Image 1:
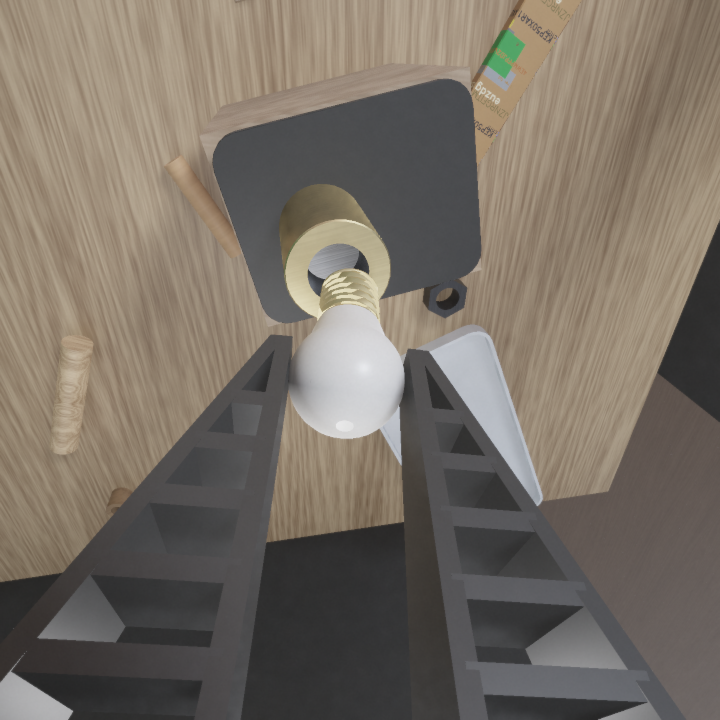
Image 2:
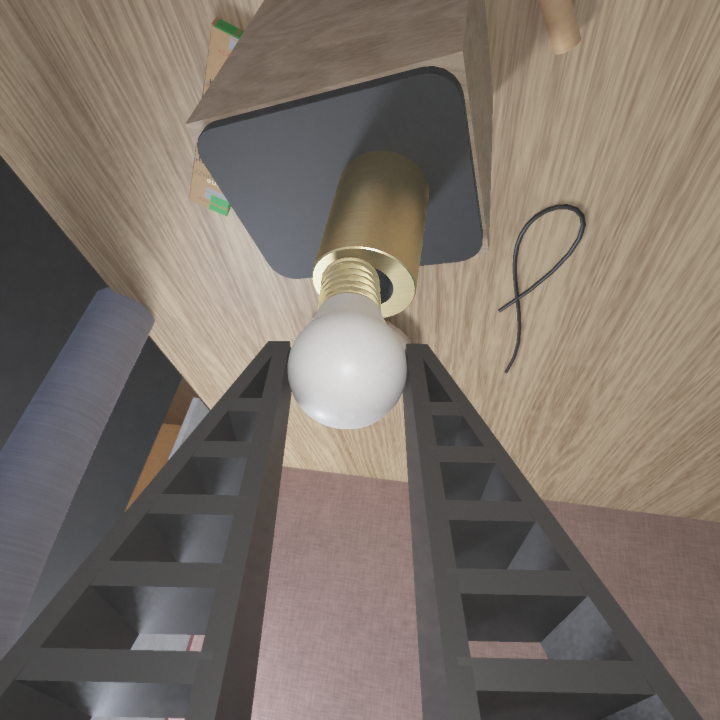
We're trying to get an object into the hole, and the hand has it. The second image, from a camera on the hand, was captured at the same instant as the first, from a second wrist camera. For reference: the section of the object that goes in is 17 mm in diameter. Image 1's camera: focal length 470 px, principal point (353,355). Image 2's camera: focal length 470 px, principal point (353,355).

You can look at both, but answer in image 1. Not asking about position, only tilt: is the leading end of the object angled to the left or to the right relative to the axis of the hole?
Right
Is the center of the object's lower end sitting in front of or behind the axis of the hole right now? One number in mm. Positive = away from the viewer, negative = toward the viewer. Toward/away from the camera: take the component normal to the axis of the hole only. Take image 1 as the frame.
5
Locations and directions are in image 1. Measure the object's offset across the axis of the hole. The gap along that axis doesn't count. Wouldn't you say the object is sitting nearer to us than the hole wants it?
No
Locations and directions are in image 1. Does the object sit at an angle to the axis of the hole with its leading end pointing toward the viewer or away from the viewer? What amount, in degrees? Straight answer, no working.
8° toward
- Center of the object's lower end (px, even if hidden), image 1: (349,291)
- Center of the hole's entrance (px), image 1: (338,273)
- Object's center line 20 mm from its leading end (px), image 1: (347,337)
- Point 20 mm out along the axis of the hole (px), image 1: (349,304)
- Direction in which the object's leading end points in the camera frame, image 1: [0.02, -0.70, 0.72]
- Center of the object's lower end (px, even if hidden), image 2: (350,281)
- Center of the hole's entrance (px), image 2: (363,286)
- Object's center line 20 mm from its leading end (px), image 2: (348,327)
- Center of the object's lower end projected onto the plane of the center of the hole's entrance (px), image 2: (351,275)
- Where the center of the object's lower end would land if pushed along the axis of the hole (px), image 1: (348,288)
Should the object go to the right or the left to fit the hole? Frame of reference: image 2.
It should go to the right.
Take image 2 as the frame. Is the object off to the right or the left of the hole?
It's off to the left.
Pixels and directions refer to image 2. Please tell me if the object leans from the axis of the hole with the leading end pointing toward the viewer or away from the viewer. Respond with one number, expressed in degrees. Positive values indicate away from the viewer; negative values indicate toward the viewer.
14
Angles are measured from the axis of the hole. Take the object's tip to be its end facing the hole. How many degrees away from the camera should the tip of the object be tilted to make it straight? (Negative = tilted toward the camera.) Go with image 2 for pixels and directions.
-14°
